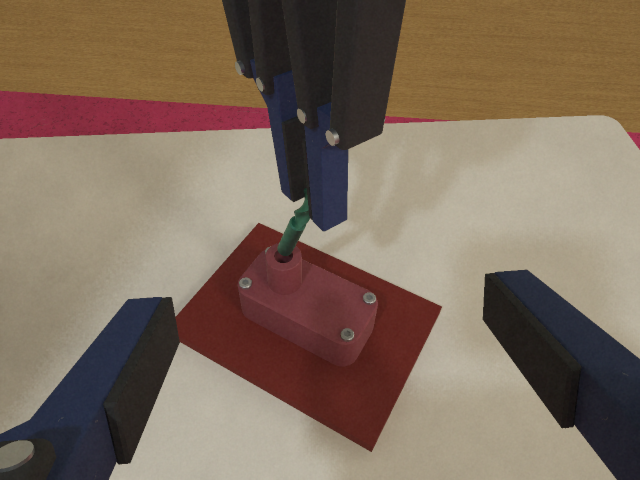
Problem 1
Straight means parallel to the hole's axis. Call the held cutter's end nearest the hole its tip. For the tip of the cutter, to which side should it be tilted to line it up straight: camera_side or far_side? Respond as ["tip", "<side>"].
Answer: ["tip", "camera_side"]

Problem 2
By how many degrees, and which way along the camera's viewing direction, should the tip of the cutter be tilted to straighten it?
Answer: 17° toward the camera

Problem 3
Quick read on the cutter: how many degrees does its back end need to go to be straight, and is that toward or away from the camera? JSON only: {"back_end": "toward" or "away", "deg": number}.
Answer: {"back_end": "away", "deg": 17}

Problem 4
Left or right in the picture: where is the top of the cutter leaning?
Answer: Right

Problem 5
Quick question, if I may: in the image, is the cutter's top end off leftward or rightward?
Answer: It is off 12° rightward.
